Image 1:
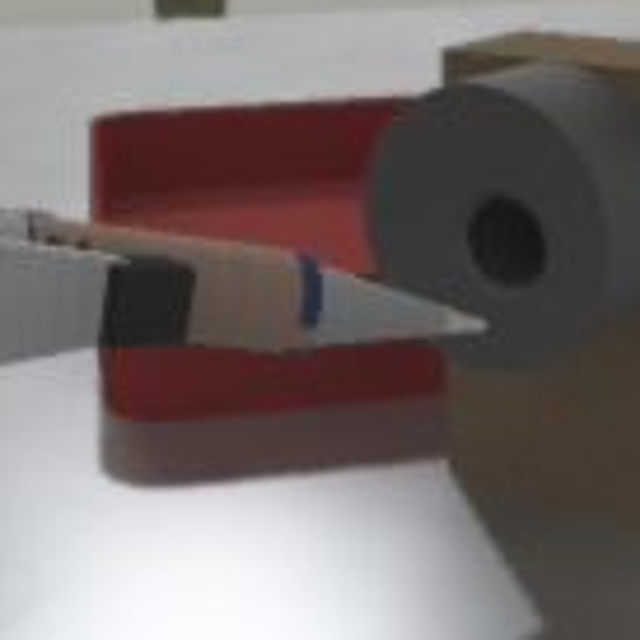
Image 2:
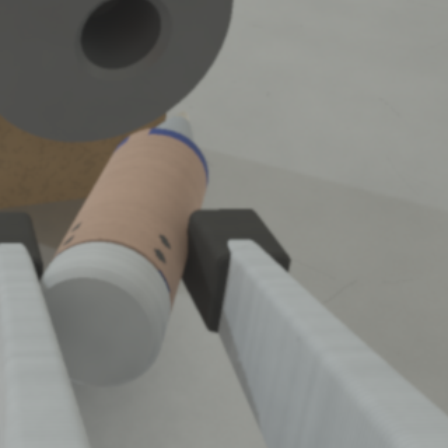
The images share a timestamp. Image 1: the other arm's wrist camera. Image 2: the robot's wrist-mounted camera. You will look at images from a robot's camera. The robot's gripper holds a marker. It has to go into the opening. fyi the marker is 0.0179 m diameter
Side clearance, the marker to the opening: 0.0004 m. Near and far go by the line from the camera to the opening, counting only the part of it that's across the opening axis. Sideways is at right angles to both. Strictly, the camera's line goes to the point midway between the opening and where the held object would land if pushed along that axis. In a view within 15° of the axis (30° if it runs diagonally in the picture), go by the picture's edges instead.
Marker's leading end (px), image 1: [484, 325]
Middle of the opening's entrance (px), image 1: [500, 245]
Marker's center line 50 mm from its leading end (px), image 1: [232, 295]
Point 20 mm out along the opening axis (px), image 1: [440, 270]
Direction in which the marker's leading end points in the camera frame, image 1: [0.87, 0.10, 0.49]
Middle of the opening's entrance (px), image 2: [123, 37]
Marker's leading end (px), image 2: [183, 115]
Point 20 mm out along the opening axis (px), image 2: [151, 84]
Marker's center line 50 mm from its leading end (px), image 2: [146, 201]
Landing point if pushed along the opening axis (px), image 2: [156, 71]
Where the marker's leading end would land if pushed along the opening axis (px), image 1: [537, 299]
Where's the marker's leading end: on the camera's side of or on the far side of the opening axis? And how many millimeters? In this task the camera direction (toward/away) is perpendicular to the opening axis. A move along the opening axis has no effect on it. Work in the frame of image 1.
Camera's side, 2.8 mm
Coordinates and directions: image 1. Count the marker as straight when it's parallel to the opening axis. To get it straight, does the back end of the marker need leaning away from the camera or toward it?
Toward the camera
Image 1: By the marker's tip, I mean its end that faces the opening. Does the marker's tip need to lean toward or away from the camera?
It needs to lean away from the camera.
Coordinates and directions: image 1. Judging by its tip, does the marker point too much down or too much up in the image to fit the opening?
down
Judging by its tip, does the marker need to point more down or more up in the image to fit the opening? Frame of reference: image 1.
up
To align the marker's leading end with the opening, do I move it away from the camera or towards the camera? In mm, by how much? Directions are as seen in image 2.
Towards, 12.9 mm
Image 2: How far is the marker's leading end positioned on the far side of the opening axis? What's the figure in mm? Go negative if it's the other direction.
12.9
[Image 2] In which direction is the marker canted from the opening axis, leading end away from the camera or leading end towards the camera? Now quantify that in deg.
Away, 29°
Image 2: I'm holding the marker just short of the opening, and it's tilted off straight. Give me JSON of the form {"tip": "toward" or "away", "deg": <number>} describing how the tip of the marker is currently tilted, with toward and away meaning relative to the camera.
{"tip": "away", "deg": 29}
